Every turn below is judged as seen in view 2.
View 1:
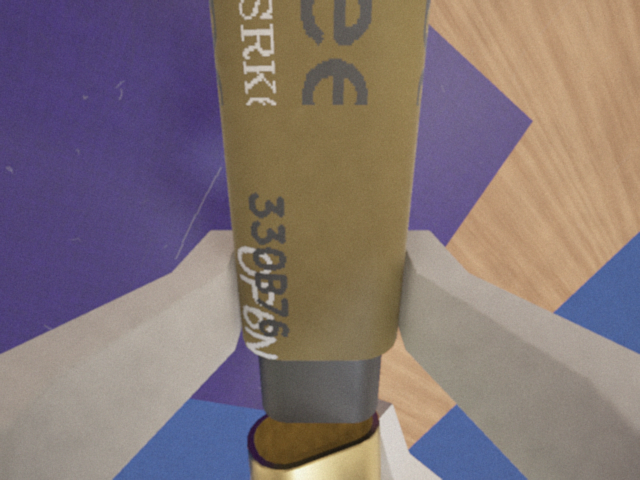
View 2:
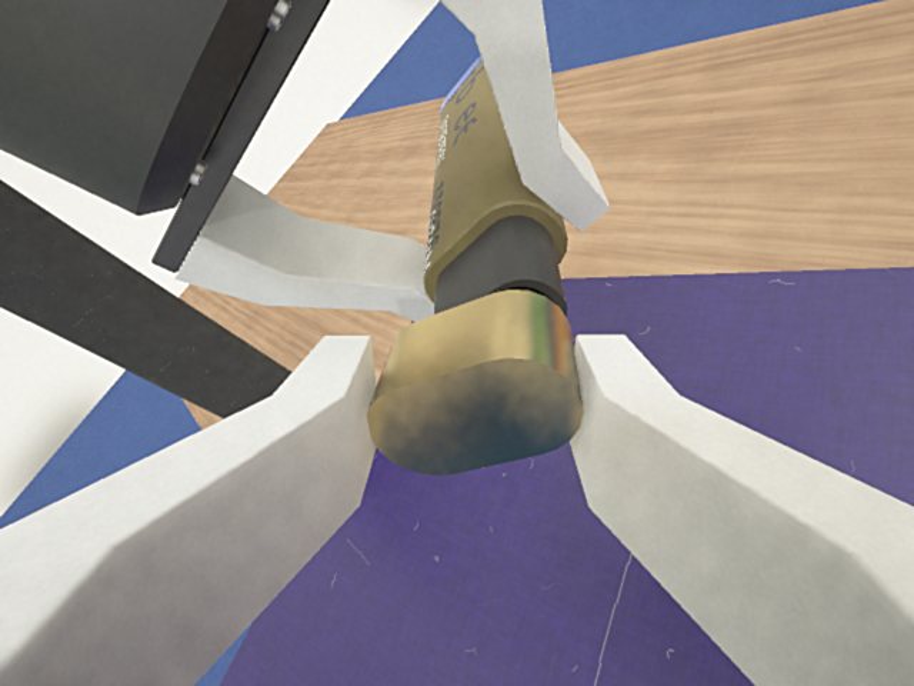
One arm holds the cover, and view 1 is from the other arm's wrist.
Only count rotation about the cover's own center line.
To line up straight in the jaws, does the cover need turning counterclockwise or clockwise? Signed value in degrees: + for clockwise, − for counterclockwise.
25
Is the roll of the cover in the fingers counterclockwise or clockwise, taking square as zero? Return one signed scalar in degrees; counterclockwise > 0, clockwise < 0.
25
